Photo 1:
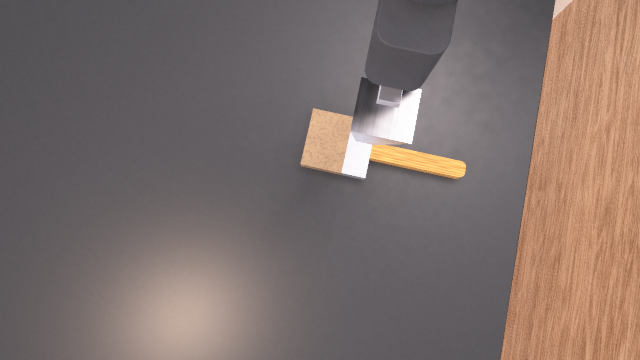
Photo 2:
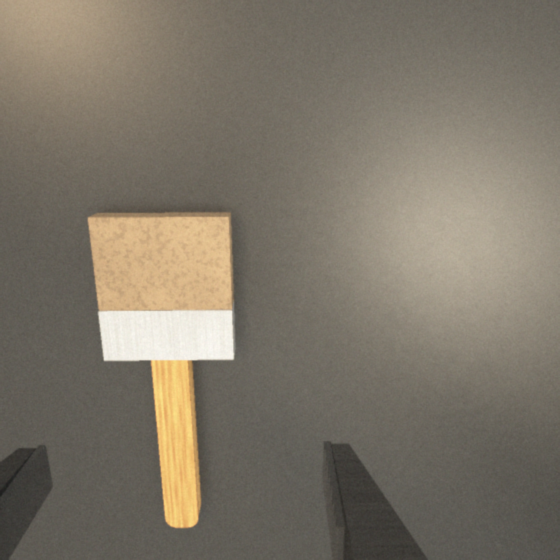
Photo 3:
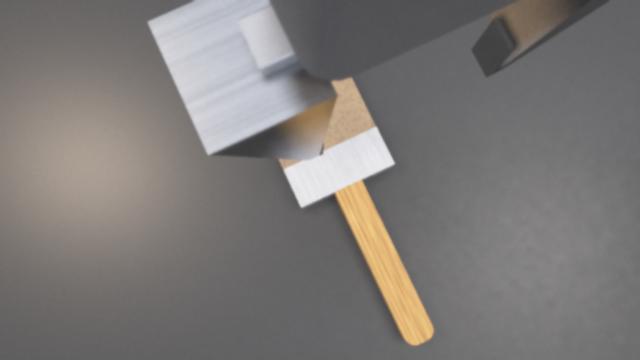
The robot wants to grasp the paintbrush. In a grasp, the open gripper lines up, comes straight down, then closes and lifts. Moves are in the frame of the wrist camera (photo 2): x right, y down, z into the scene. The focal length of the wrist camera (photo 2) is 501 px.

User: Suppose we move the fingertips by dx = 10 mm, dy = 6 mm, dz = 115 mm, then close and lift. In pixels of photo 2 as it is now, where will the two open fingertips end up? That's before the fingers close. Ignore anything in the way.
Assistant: [169, 396] and [323, 393]

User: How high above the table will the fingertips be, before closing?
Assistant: 4 mm

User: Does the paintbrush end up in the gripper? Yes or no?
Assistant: No

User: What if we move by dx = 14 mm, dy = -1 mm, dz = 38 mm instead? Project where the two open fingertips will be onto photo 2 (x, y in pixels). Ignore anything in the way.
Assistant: [135, 424] and [352, 421]

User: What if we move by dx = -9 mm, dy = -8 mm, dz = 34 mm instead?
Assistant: [68, 410] and [290, 406]
